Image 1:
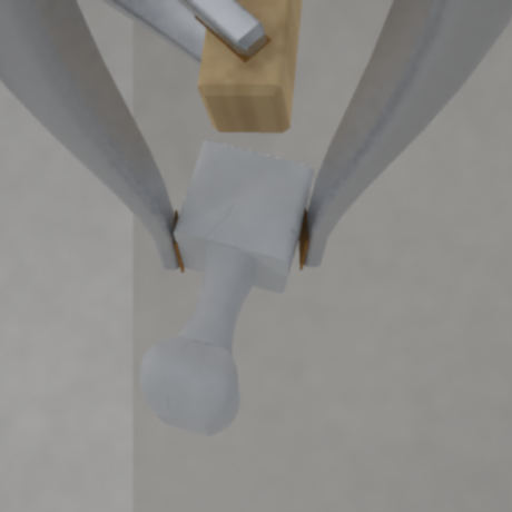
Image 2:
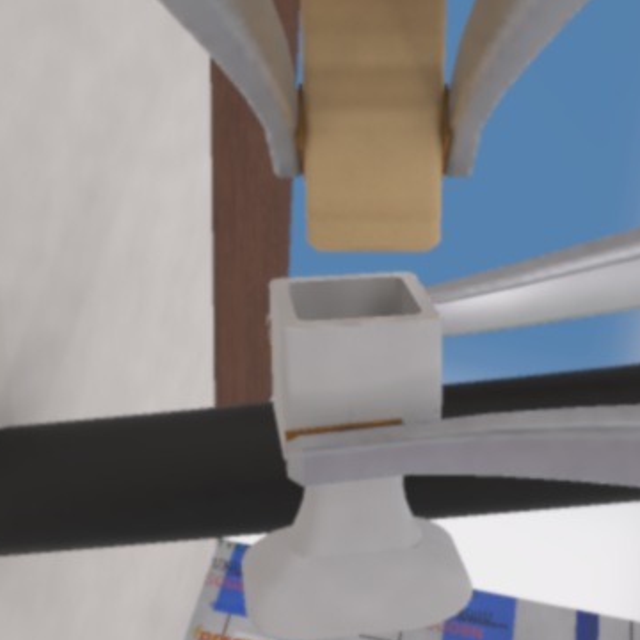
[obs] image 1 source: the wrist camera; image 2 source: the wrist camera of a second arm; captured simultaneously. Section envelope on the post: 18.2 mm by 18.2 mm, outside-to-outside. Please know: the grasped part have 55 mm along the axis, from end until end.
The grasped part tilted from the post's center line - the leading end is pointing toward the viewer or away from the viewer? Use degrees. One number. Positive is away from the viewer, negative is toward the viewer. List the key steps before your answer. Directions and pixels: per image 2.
Leading end at (352, 297)
50 mm back along its center line: (355, 588)
If it were straight, that would be at (354, 556)
The difference has a component of 35.5 px toward the viewer
At about 4.13 px/mm, that's 35.5 / 4.13 = 8.6 mm
Its tail end leans asin(8.6 / 50) = 10° that way, so its leading end points away from the viewer
Final answer: 10
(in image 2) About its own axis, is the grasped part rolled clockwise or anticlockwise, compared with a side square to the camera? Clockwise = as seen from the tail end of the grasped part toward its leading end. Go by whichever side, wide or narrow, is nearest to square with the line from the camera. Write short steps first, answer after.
Across its leading end, its midline runs from (274, 301) to (428, 293)
Square to the camera, that would run from (274, 298) to (429, 296)
So it's rolled about 8° clockwise
Final answer: clockwise
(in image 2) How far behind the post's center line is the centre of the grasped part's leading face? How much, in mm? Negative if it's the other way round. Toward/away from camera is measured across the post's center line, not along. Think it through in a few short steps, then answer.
Image 2: leading end at (352, 297), post at (373, 228)
Image 1: leading end at (258, 176), post at (244, 115)
Let g be the gap along the axis, d the offset away from image 2's camera, and s the offset to the right in image 2
s ≈ -3.2 mm
In image 2 it looks 10.4 mm out along the axis: 0.91 g - 0.42 d = 10.4
In image 1 it looks 4.5 mm across the axis (right is positive): 0.98 d - 0.22 s = 4.5
Solving: g = 13.2 mm, d = 3.9 mm
Final answer: 3.9
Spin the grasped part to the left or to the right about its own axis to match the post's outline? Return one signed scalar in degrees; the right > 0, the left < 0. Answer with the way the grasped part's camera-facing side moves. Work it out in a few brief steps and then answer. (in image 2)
Across its leading end, its midline runs from (274, 301) to (428, 293)
Matched to the post, that would run from (274, 297) to (429, 297)
So it's rolled about 9° to the right
Final answer: -9
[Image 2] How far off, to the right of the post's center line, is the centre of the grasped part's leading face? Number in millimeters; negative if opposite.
-3.2
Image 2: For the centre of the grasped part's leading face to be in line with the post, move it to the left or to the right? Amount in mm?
right, 3.2 mm
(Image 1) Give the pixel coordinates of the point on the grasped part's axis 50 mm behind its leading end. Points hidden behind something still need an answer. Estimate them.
(191, 398)
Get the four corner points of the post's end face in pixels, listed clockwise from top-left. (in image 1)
(204, 95), (273, 95), (282, 133), (218, 132)
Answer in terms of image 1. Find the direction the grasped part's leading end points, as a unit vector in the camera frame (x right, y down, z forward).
[0.26, -0.93, 0.26]
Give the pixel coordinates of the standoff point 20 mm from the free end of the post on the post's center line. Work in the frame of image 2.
(373, 348)
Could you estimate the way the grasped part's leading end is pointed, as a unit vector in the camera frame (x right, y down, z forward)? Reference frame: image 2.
[-0.01, -0.96, -0.28]
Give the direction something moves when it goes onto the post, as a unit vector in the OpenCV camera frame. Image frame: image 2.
[0.00, -0.90, -0.44]
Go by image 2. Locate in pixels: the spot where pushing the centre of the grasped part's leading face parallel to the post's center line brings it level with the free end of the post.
(351, 217)
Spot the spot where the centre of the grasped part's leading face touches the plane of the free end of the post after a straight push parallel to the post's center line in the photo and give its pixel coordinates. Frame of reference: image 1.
(264, 122)
